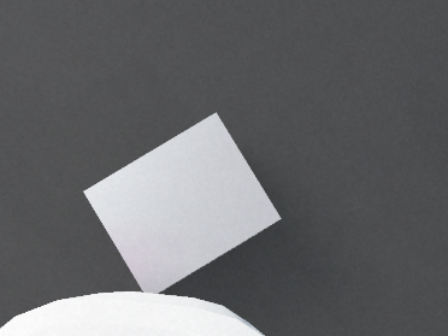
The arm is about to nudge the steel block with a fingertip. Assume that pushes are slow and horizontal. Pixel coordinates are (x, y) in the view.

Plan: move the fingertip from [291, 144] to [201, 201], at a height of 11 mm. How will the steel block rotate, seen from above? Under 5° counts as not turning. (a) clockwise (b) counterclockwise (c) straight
c

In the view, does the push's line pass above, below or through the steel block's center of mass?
Through it

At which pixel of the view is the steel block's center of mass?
[183, 211]

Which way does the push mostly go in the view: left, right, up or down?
left
